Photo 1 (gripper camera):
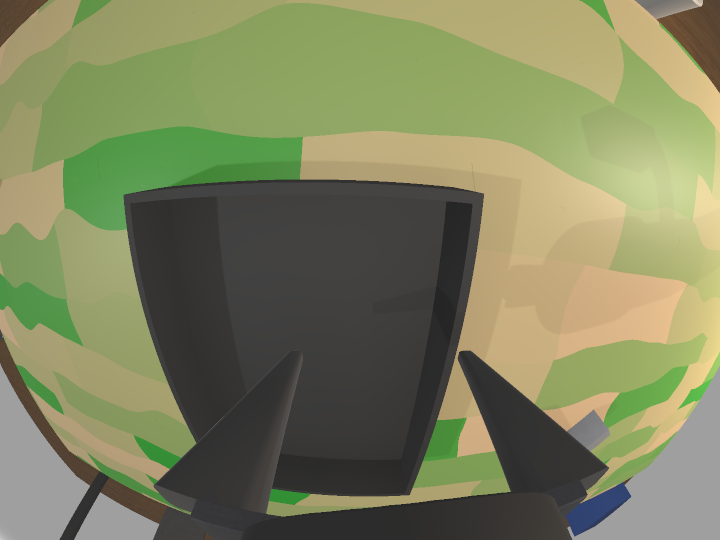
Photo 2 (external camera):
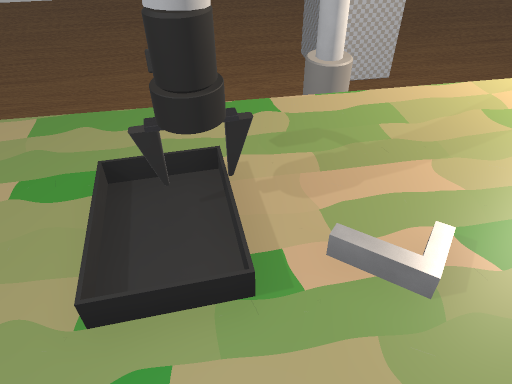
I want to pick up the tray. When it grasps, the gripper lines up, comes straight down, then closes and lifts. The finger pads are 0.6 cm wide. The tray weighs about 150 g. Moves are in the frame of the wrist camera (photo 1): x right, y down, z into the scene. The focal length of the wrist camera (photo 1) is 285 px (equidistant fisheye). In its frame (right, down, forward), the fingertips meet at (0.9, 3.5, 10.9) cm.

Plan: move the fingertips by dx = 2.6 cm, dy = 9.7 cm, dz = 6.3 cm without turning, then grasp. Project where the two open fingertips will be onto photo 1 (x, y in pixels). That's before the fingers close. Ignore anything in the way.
(364, 456) and (450, 451)

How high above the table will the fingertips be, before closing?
0.9 cm

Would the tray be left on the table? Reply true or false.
false

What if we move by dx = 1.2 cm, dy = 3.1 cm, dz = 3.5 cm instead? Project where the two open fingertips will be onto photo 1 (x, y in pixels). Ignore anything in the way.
(339, 391) and (453, 388)

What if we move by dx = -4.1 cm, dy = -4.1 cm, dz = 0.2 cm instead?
(211, 253) and (358, 254)

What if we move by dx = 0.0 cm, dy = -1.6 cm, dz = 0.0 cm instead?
(301, 317) and (460, 318)

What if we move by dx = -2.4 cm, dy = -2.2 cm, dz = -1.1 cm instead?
(232, 302) and (405, 307)
